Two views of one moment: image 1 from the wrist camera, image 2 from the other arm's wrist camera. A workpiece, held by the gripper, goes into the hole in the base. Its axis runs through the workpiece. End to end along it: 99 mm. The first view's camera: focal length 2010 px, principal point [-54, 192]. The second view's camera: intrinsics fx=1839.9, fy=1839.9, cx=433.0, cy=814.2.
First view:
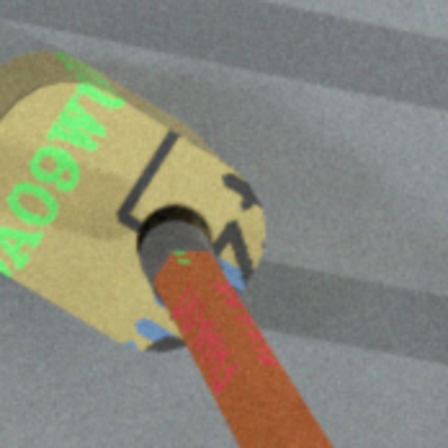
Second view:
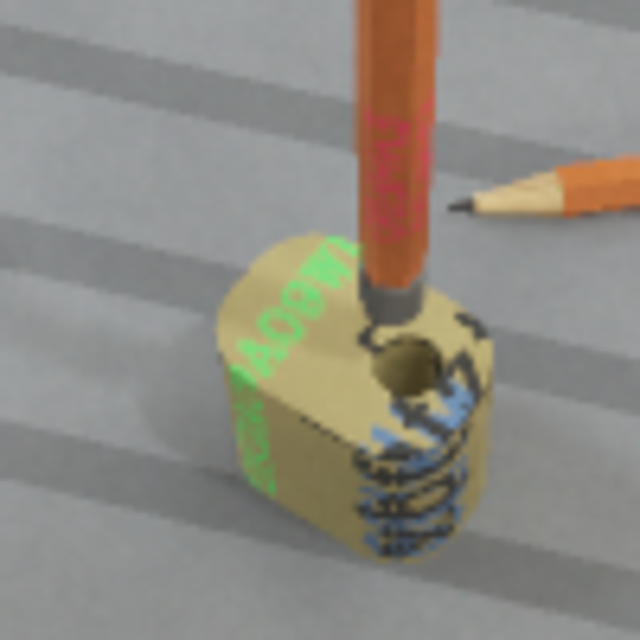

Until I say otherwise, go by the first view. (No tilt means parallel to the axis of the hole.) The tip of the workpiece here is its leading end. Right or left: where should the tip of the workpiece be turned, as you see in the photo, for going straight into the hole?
right
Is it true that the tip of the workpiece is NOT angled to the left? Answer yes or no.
no
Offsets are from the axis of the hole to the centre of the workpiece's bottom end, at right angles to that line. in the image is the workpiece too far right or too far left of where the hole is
too far left
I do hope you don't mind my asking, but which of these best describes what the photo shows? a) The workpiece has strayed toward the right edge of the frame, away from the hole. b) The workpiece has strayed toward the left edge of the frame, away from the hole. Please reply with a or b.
b
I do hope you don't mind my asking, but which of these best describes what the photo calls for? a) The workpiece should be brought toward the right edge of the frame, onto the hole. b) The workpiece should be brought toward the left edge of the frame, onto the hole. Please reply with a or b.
a
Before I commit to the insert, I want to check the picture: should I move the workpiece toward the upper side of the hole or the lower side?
Move it toward the lower side in the picture.
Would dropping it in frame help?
Yes
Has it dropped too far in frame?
No
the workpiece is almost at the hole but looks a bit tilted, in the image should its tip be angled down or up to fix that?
its tip should be angled down.
